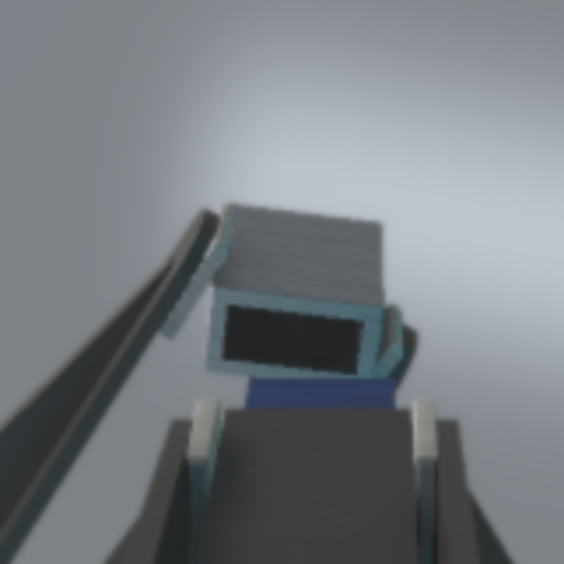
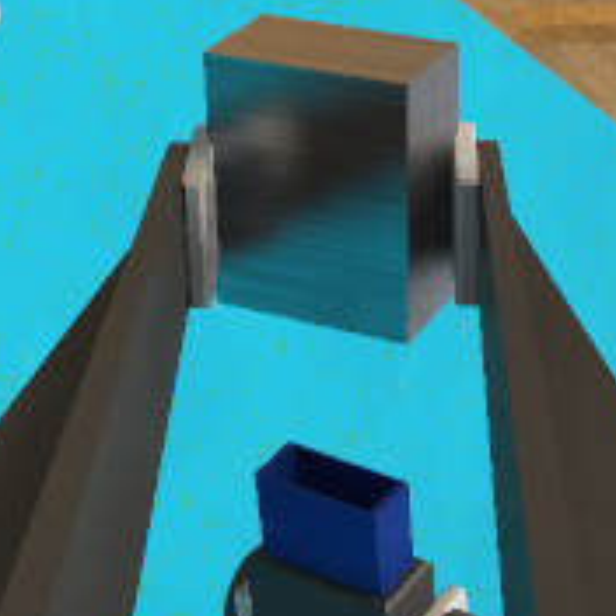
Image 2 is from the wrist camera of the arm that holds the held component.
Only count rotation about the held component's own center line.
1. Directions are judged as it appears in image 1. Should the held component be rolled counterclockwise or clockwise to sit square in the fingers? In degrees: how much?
25.0° clockwise

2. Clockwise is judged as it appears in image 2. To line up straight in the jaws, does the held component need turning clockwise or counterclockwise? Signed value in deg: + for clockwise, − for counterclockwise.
-25.0

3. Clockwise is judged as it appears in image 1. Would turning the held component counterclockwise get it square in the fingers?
no

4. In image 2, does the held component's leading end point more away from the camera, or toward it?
away
